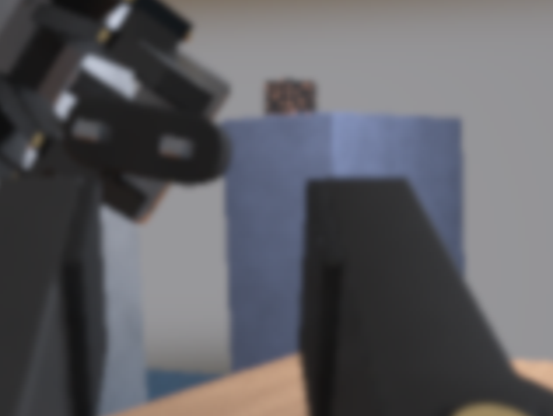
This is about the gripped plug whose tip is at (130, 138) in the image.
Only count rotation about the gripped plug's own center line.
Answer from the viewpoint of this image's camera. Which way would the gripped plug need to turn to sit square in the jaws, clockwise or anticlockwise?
Clockwise
